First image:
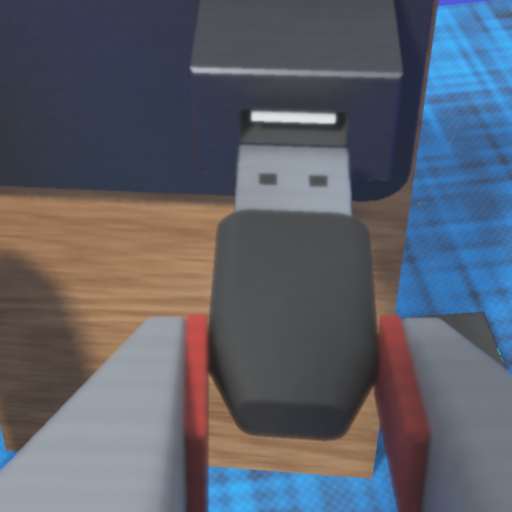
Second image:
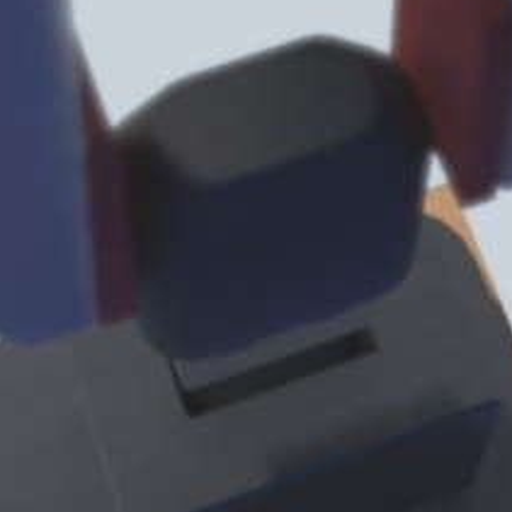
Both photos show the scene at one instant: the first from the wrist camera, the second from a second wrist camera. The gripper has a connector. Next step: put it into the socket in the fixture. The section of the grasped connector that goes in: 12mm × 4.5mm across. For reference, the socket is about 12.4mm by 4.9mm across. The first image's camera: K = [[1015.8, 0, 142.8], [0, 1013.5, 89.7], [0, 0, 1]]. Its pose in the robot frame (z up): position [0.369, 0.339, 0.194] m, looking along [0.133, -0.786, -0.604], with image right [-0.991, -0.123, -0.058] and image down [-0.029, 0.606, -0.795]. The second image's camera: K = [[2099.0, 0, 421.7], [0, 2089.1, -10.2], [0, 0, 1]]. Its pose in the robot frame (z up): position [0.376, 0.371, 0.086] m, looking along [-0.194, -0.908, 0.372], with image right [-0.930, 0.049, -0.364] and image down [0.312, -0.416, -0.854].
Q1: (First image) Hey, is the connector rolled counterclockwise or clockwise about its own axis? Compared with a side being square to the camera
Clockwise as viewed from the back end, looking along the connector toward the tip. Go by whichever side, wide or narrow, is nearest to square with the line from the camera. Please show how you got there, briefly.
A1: Across its tip, its midline runs from (238, 158) to (347, 162)
Square to the camera, that would run from (238, 159) to (347, 161)
So it's rolled about 2° clockwise
=> clockwise
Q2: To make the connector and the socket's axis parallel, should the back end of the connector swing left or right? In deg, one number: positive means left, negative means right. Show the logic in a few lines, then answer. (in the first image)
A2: Tip at (292, 160)
30 mm back along its center line: (291, 384)
If it were straight, that would be at (289, 384)
The difference has a component of 2.0 px right
At about 11.44 px/mm, that's 2.0 / 11.44 = 0.2 mm
Its back end leans asin(0.2 / 30) = 0° that way
=> 0
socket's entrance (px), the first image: (292, 127)
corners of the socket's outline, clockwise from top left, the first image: (239, 109), (348, 112), (346, 145), (239, 142)
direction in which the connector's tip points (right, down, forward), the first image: [0.12, -0.61, 0.79]
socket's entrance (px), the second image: (272, 346)
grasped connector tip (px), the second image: (271, 321)
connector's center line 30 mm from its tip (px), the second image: (264, 138)
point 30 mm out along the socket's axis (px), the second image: (263, 181)
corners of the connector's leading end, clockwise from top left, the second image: (160, 321), (355, 251), (382, 321), (185, 393)
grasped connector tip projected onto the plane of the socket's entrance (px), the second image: (273, 347)
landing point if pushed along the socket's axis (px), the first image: (292, 127)
